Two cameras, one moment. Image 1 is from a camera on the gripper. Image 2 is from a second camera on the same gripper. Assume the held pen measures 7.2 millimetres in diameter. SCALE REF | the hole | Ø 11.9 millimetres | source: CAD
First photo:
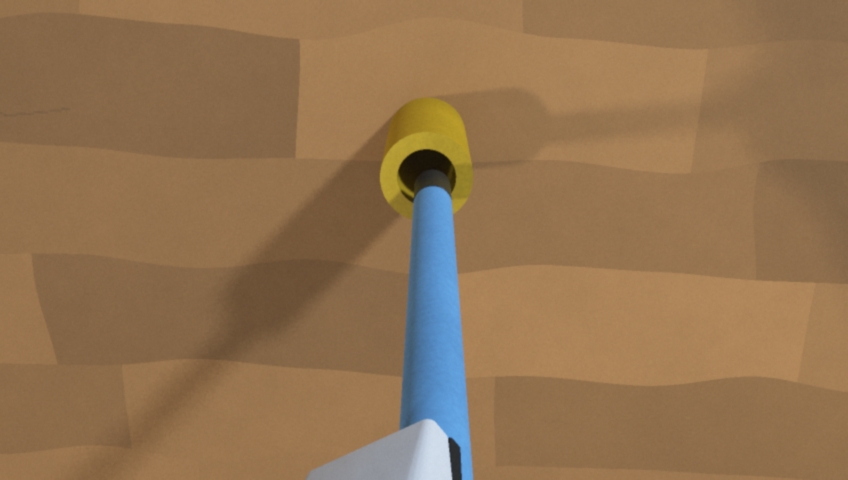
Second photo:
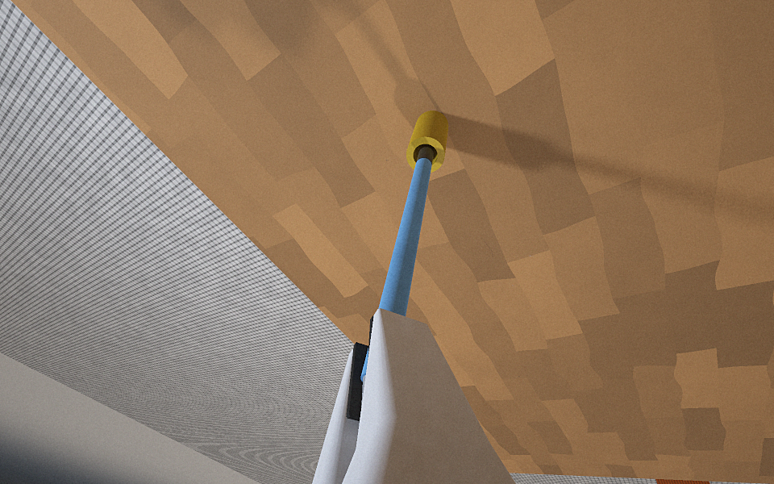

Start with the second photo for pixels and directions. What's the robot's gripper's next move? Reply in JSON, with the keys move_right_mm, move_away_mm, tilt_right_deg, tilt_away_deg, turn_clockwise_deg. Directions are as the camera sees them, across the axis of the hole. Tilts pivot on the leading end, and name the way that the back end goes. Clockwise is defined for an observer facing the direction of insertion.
{"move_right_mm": -0.2, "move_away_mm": 1.7, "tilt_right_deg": 0, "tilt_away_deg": 0, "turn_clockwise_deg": 0}
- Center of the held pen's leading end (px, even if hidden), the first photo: (432, 185)
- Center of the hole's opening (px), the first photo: (426, 177)
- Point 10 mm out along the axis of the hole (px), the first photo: (426, 192)
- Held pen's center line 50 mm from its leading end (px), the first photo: (433, 282)
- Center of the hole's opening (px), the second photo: (425, 155)
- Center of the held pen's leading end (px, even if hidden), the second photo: (426, 153)
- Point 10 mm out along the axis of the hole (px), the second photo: (423, 165)
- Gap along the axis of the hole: 1.1 mm
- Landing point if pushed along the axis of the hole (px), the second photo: (426, 152)
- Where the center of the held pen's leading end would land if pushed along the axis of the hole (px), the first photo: (432, 184)
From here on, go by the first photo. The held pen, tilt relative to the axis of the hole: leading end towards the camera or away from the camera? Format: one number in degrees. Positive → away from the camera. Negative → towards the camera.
0
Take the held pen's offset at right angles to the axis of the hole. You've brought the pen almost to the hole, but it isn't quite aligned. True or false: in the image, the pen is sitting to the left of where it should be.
False
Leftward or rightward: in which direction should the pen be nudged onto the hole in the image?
Leftward
